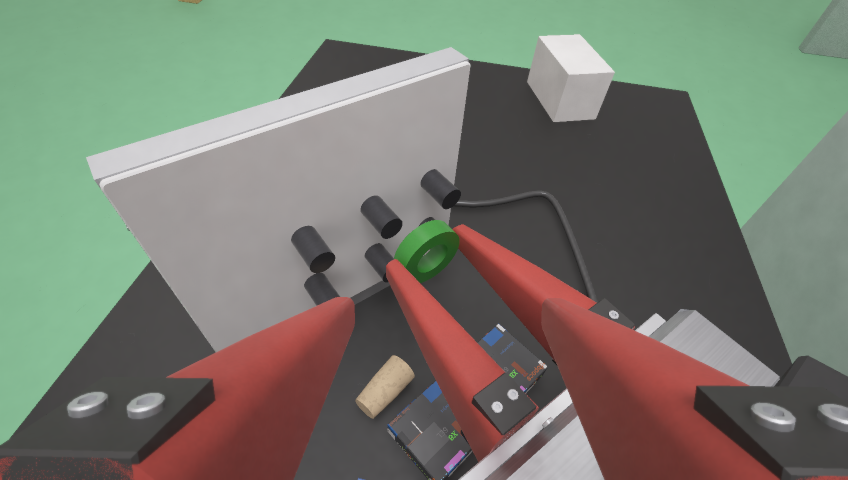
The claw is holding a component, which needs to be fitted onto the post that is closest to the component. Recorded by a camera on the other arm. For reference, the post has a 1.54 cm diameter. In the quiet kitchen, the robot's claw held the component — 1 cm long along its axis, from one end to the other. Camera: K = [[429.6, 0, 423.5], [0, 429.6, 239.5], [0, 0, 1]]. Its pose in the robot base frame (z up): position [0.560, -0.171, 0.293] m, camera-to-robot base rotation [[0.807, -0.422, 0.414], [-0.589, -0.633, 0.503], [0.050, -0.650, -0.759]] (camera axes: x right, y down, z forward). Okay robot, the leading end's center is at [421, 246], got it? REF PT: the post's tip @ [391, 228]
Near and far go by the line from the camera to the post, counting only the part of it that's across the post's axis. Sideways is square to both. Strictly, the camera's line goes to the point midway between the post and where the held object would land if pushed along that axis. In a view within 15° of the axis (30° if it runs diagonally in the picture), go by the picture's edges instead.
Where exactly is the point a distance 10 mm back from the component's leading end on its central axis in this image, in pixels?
[432, 258]
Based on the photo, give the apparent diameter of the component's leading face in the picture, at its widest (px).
67
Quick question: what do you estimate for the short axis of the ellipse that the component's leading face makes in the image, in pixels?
33
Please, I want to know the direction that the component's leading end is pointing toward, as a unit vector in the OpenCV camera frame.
[-0.59, -0.63, 0.50]
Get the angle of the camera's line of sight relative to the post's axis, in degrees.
56
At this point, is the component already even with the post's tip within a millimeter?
no
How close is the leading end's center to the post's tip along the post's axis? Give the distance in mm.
26 mm
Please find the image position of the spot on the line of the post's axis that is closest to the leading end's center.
[417, 257]
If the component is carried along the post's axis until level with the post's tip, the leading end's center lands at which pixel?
[394, 217]
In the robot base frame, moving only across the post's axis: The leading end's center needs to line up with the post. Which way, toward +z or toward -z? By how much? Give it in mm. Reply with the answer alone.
9 mm -z
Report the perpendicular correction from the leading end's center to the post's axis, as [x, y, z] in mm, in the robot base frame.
[-2.2, 0.0, -8.5]
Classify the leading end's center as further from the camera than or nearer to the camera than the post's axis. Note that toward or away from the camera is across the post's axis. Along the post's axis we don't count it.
nearer
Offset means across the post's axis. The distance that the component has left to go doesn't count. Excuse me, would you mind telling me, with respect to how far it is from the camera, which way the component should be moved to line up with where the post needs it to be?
Farther from the camera
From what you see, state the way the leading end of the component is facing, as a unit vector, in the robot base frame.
[0.00, 1.00, 0.00]
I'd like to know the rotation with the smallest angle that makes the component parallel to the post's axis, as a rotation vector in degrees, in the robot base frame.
[0, 0, 0]
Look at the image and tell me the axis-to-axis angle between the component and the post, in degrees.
0
